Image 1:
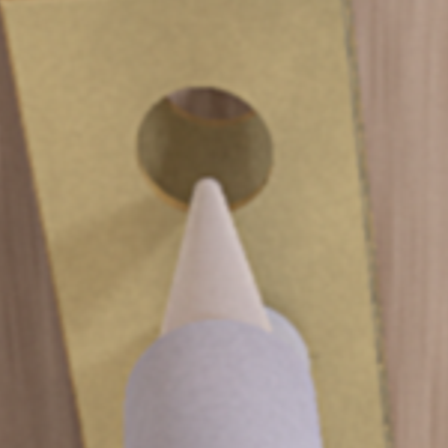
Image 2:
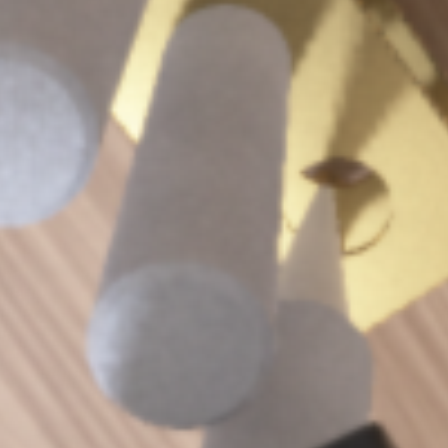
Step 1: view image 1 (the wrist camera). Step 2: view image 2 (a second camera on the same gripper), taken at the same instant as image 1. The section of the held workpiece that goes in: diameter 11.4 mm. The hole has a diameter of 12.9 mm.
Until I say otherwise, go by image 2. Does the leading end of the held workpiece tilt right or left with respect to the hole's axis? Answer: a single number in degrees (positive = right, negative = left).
4
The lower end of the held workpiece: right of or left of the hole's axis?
Left
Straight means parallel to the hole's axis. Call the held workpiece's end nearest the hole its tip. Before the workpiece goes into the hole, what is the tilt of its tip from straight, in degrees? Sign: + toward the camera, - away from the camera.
+2°
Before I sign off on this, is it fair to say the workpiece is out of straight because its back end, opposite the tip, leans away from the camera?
Yes
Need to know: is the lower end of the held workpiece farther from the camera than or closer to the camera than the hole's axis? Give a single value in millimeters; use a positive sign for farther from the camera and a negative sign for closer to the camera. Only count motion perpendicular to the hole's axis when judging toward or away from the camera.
-2
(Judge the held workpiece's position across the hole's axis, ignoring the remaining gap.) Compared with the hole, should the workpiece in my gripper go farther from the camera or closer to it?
It should go farther from the camera.
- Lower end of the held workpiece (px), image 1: [207, 190]
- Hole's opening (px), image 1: [204, 152]
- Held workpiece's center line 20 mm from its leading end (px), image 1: [213, 285]
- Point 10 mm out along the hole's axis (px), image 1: [199, 196]
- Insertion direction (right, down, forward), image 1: [-0.06, -0.58, 0.81]
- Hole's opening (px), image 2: [338, 208]
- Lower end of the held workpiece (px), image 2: [324, 194]
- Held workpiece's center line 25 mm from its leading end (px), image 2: [308, 291]
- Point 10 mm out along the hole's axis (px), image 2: [338, 241]
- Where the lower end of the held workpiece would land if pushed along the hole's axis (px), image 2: [324, 188]
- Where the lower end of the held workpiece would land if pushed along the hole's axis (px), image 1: [208, 182]
